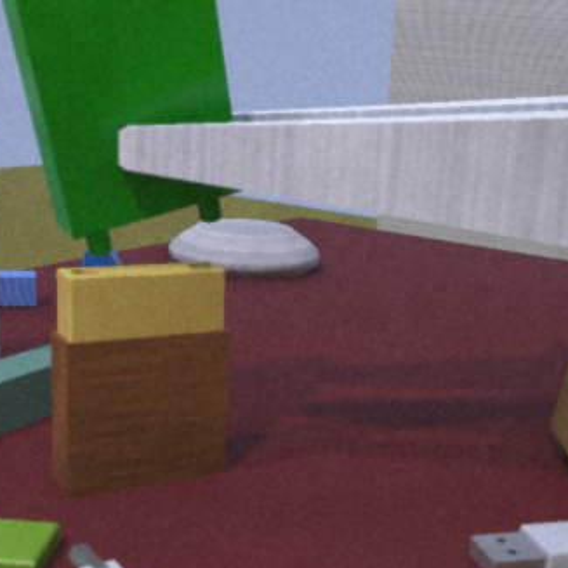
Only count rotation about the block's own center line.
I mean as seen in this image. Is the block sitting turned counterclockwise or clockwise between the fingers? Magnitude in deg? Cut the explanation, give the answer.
22° counterclockwise
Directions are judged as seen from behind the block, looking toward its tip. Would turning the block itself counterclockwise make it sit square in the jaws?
No
